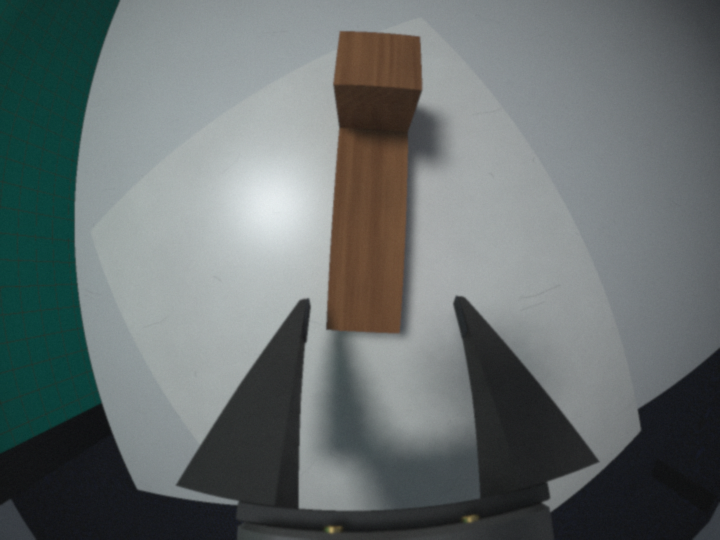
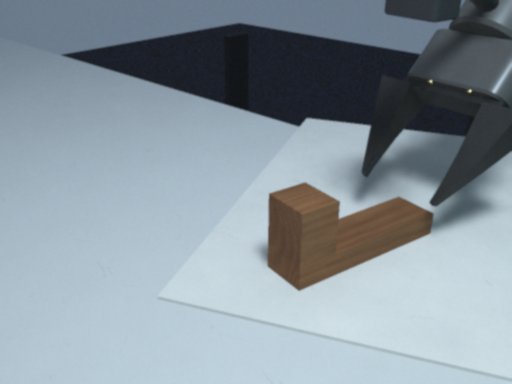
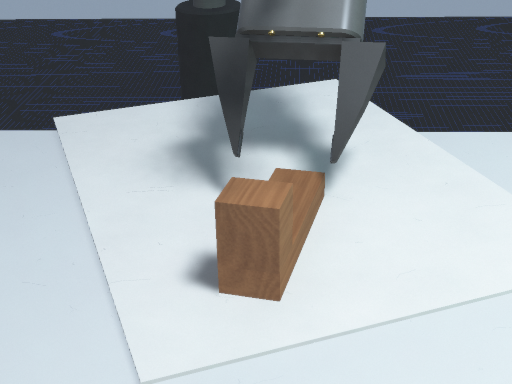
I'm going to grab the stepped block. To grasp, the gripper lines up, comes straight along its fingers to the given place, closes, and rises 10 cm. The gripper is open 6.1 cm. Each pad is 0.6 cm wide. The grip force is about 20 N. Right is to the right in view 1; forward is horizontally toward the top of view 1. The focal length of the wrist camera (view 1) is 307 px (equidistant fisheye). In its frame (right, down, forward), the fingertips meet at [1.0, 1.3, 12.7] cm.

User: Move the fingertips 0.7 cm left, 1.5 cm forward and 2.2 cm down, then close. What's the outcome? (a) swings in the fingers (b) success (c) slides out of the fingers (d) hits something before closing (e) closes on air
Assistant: b

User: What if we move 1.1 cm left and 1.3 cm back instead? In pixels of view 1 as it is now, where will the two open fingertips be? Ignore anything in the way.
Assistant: [286, 332] and [429, 330]
